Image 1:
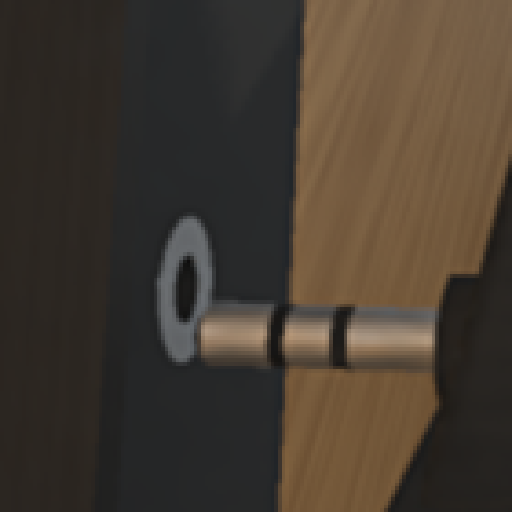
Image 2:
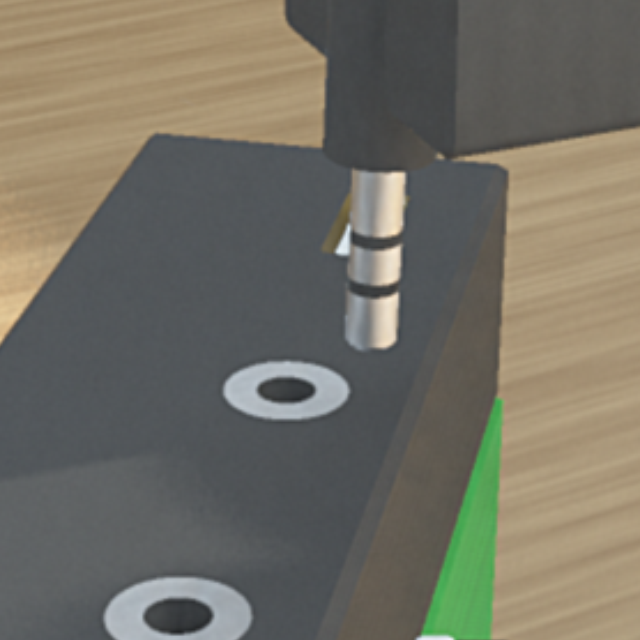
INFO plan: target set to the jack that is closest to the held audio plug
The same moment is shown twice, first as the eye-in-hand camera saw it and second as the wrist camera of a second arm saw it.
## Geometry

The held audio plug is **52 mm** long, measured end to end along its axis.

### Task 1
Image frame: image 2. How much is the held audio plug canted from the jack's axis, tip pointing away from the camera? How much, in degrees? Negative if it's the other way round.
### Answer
-1
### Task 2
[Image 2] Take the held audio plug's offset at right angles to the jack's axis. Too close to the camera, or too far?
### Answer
Too far.
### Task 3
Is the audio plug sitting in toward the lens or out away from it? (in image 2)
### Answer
out
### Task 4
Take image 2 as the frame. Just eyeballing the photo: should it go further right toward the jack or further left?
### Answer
It should go further left.
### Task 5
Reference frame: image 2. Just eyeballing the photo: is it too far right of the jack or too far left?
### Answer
It's too far right.
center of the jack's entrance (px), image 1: (185, 289)
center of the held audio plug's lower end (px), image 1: (202, 333)
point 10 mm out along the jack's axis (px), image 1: (353, 291)
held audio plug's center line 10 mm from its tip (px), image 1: (378, 339)
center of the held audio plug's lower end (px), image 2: (370, 344)
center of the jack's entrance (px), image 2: (286, 390)
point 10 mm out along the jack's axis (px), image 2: (286, 257)
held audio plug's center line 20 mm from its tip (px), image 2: (384, 64)
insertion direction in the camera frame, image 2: [-0.02, 0.87, 0.50]
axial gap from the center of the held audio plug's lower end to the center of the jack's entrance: 3.0 mm
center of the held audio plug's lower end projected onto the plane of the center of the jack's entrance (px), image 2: (369, 383)
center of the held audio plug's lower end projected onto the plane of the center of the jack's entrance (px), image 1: (149, 332)
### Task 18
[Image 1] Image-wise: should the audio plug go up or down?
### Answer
Up
